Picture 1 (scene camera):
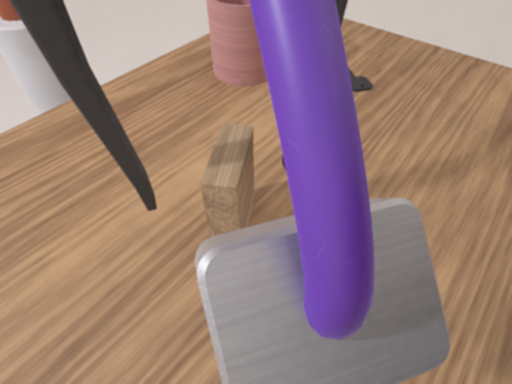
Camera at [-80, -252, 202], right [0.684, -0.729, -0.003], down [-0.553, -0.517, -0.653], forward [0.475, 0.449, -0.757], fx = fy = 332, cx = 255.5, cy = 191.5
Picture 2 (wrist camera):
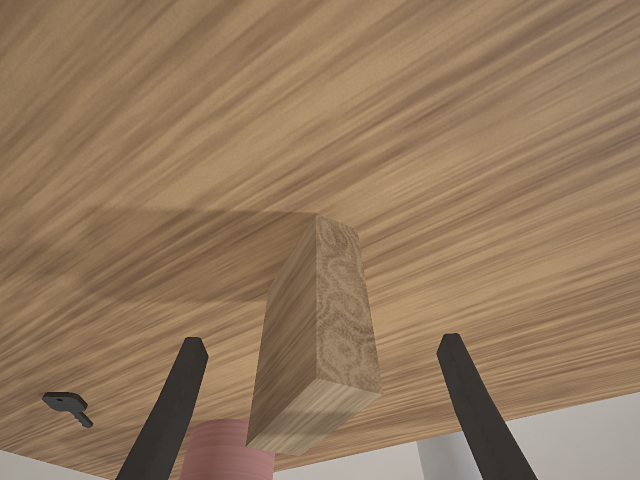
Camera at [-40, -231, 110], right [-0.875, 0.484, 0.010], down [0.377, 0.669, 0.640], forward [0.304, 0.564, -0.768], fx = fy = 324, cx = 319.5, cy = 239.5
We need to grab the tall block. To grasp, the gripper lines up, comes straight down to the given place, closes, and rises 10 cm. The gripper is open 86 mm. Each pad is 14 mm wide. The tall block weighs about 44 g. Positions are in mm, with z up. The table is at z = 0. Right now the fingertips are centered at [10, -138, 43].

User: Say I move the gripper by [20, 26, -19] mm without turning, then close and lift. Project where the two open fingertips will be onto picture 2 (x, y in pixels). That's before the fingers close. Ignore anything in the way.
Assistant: [220, 350] and [402, 347]

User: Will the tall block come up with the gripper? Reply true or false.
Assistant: false

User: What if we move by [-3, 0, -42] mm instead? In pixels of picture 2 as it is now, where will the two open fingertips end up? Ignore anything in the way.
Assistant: [233, 264] and [419, 262]

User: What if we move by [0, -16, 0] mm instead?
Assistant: [172, 325] and [426, 321]

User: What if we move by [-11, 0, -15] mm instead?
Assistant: [236, 306] and [456, 303]

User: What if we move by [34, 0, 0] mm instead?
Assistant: [139, 371] and [355, 368]

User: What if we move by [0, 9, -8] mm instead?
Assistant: [225, 341] and [440, 338]

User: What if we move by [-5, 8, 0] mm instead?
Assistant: [229, 354] and [458, 350]

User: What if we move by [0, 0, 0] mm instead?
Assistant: [205, 348] and [439, 344]
